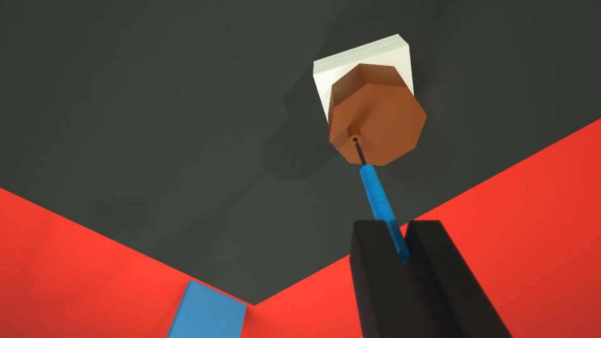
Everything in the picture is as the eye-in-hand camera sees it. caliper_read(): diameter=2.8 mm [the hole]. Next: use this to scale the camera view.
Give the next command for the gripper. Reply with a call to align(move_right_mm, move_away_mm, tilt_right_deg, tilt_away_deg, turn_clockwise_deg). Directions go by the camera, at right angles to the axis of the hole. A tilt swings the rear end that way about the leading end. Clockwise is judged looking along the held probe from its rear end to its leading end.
align(-0.3, 0.8, -4, 6, 0)
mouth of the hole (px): [355, 140]
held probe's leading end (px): [356, 141]
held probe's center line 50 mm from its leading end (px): [376, 195]
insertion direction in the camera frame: [0.05, -0.61, 0.79]
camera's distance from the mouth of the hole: 16.2 cm
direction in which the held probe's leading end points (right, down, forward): [0.00, -0.51, 0.86]
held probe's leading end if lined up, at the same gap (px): [355, 143]
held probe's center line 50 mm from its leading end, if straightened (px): [368, 206]
